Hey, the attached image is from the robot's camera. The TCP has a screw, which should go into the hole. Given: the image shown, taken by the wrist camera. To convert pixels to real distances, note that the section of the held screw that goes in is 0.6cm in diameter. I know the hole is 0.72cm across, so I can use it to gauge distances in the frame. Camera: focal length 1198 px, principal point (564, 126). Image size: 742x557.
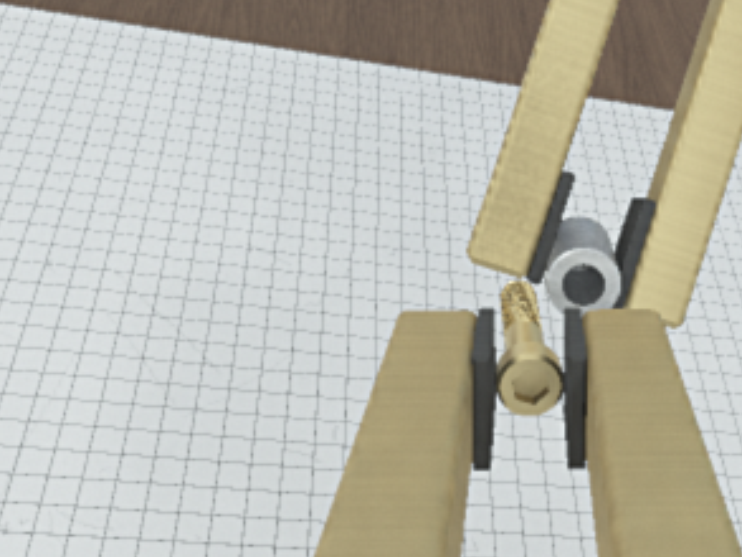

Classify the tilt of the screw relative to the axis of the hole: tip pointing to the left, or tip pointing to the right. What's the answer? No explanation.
left

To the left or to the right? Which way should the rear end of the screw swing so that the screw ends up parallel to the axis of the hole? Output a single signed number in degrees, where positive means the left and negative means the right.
3

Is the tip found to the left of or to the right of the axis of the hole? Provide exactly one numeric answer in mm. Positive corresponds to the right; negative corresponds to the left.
-10.8

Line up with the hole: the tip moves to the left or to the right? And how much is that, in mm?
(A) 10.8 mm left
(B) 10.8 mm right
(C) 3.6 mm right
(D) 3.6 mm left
B

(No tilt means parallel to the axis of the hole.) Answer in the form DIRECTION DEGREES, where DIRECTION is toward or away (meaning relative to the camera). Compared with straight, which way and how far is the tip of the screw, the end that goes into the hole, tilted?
toward 4

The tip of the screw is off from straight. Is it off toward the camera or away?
toward
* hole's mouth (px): (583, 285)
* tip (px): (518, 296)
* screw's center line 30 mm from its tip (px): (528, 374)
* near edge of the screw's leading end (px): (517, 279)
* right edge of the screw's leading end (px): (536, 295)
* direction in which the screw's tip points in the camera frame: [-0.09, -0.22, 0.97]
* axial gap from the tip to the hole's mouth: 2.2 mm
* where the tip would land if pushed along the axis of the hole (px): (518, 292)
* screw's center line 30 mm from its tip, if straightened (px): (516, 361)
